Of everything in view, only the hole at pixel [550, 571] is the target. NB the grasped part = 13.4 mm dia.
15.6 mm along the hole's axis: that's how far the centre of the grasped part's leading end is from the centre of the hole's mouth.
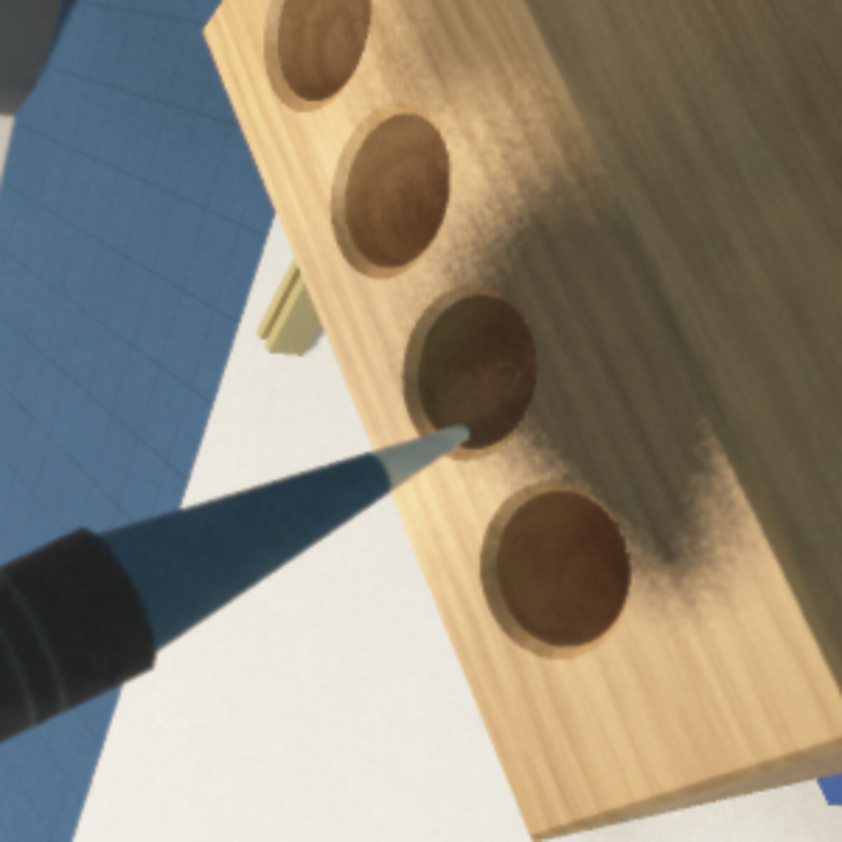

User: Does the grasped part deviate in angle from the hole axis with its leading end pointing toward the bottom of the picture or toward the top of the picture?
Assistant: Up

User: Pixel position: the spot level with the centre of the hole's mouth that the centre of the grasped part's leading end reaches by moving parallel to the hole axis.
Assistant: (617, 409)

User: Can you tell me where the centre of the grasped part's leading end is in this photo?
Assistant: (463, 432)

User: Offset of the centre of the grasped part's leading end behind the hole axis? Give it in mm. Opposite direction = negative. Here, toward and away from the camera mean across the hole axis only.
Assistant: -8.8

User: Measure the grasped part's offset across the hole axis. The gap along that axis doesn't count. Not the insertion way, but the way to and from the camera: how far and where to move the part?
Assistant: 8.8 mm farther from the camera

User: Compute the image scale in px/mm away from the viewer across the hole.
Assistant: 9.1

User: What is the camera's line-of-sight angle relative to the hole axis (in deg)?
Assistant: 45°

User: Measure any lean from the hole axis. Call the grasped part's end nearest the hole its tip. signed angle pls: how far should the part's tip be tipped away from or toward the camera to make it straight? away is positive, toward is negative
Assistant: +13°

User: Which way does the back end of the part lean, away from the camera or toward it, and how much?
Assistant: Away from the camera, 13 degrees.

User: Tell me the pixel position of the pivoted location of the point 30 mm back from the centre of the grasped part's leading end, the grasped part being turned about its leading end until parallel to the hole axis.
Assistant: (140, 480)
